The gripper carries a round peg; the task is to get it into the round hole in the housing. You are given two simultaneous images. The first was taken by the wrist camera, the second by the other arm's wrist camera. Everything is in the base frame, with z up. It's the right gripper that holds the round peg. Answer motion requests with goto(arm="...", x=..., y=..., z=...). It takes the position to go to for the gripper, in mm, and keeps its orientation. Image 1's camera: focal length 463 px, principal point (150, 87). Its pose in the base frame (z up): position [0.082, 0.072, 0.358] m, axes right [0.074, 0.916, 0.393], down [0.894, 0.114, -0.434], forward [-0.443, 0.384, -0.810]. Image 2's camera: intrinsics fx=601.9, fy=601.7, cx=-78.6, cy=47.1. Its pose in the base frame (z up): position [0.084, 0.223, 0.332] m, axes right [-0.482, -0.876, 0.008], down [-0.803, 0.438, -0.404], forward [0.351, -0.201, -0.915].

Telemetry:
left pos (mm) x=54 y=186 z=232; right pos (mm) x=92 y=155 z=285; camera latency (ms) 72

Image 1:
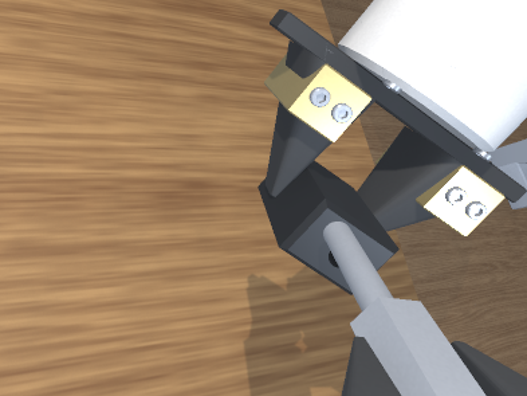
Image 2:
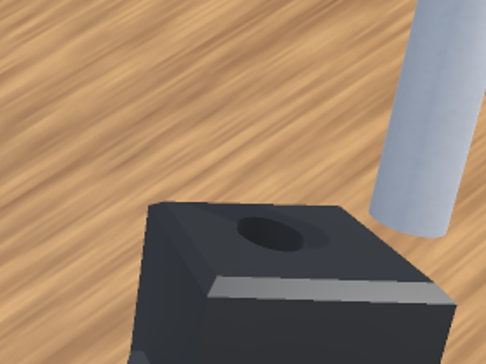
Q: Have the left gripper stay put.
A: goto(arm="left", x=54, y=186, z=232)
